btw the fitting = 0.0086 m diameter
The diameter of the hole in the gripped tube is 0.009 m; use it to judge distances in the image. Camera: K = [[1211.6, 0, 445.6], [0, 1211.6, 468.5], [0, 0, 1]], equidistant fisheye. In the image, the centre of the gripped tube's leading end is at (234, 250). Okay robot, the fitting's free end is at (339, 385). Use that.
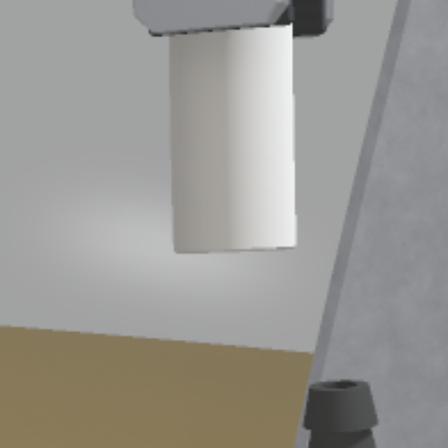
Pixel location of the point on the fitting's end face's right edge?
(368, 383)
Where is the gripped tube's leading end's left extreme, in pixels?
(173, 253)
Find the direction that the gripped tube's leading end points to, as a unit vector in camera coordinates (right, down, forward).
[0.02, 0.98, 0.20]
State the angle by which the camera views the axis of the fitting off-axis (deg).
79.9 degrees
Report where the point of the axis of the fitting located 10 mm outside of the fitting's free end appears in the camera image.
(335, 296)
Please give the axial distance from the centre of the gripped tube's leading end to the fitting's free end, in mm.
15.8 mm
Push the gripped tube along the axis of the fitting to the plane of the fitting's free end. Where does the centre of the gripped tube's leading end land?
(242, 397)
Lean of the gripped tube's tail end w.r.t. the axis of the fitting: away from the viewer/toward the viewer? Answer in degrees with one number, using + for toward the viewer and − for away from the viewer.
-2.5
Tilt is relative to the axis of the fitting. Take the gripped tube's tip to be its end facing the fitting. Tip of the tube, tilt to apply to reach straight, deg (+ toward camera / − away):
-2.5°
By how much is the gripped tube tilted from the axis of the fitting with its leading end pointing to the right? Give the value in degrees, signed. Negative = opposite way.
-0.8
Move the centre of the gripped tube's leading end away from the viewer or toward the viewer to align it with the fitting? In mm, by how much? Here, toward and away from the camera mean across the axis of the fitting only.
away, 4.6 mm
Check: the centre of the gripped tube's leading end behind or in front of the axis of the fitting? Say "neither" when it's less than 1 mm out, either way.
in front
